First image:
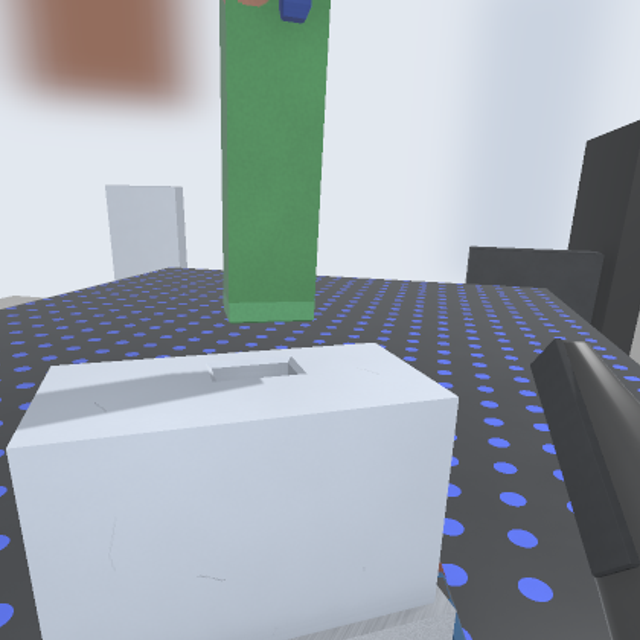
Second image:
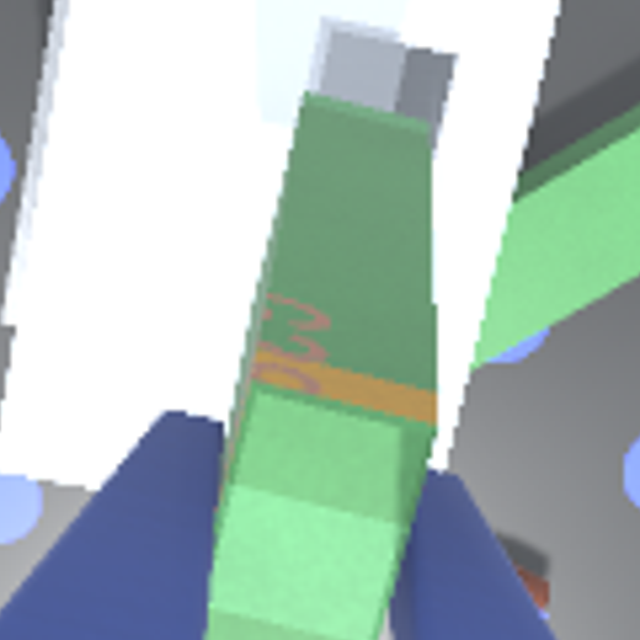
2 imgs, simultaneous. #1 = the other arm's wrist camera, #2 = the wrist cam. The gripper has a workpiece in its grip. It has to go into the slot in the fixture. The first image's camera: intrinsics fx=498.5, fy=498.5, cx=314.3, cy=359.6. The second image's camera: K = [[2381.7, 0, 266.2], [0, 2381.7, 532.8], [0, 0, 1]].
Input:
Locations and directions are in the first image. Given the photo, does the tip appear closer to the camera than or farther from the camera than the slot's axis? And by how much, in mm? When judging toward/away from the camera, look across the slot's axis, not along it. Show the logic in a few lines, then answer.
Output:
The first image: tip at [267, 316], slot at [254, 368]
The second image: tip at [340, 209], slot at [372, 149]
Let g be the gap along the axis, d the offset away from the first image's camera, and s the offset to the right in the first image
s ≈ 3.5 mm
In the first image it looks 13.3 mm out along the axis: 0.95 g + 0.33 d = 13.3
In the second image it looks -4.2 mm across the axis (right is positive): 0.81 d - 0.58 s = -4.2
Solving: g = 14.9 mm, d = -2.7 mm
Answer: closer, 2.7 mm
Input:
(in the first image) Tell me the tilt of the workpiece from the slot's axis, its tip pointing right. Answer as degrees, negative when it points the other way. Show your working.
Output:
Tip at [267, 316]
50 mm back along its center line: [271, 97]
If it were straight, that would be at [265, 99]
The difference has a component of 5.6 px right
At about 4.51 px/mm, that's 5.6 / 4.51 = 1.2 mm
Its rear end leans asin(1.2 / 50) = 1° that way, so its tip points left
Answer: -1
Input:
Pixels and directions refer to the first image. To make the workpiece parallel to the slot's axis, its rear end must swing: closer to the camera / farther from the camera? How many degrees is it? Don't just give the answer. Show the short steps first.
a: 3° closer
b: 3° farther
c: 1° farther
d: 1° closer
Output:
Tip at [267, 316]
50 mm back along its center line: [271, 97]
If it were straight, that would be at [265, 99]
The difference has a component of 2.4 px closer to the camera
At about 0.83 px/mm, that's 2.4 / 0.83 = 2.9 mm
Its rear end leans asin(2.9 / 50) = 3° that way, so its tip points farther from the camera
Answer: b
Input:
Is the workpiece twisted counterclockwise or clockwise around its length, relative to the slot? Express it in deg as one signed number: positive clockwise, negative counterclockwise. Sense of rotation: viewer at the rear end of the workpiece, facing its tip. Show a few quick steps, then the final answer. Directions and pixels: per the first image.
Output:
Across its tip, its midline runs from [228, 317] to [305, 314]
Matched to the slot, that would run from [228, 317] to [304, 314]
So it's rolled about 2° clockwise
Answer: +2
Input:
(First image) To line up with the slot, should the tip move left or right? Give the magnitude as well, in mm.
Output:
left, 3.5 mm
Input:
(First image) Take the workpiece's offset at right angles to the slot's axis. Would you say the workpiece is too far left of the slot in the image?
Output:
No
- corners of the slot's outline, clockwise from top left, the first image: [211, 363], [287, 357], [300, 372], [217, 379]
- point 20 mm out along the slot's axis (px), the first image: [253, 294]
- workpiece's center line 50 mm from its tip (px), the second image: [322, 381]
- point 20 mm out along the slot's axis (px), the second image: [382, 201]
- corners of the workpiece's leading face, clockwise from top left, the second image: [308, 96], [422, 125], [370, 318], [259, 291]
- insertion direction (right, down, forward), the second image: [-0.01, -0.39, 0.92]
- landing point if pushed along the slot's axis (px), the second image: [334, 170]
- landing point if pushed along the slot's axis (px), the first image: [268, 371]
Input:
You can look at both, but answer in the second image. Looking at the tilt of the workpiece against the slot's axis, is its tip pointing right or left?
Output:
right
